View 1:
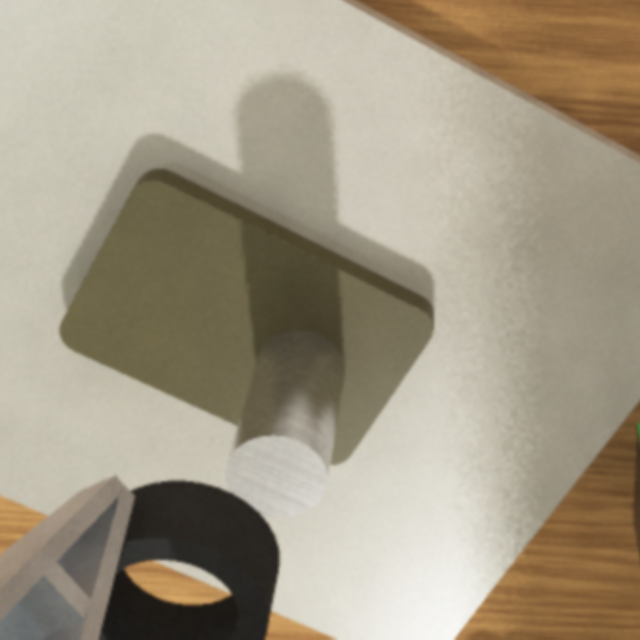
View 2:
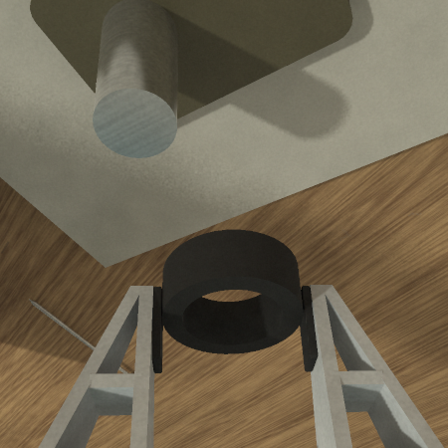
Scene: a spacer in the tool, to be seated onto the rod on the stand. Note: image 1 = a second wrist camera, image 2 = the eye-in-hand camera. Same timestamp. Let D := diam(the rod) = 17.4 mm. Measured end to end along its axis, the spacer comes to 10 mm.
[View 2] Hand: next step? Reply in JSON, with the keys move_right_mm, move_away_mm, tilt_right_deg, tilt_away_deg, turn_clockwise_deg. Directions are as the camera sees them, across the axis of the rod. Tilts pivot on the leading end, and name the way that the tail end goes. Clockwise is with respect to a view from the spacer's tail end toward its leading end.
{"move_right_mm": -18.8, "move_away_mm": -3.9, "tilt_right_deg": 0, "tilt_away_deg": 0, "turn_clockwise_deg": 0}
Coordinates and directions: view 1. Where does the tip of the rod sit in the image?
[276, 477]
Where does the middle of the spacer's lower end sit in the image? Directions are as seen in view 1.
[186, 553]
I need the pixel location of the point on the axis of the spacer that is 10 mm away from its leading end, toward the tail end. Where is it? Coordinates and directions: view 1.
[167, 615]
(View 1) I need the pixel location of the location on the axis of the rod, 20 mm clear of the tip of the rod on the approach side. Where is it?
[255, 570]
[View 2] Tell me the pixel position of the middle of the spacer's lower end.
[230, 274]
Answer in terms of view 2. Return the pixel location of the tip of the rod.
[135, 125]
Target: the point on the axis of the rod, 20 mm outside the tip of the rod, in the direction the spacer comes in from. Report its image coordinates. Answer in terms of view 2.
[131, 197]
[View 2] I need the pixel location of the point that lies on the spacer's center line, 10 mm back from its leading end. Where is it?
[232, 318]
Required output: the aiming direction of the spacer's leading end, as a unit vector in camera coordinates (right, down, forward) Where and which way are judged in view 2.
[-0.03, -0.88, 0.47]
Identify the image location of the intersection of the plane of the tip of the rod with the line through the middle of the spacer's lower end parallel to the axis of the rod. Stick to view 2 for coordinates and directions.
[224, 142]
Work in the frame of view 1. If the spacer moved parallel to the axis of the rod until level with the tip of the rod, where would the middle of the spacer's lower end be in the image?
[236, 387]
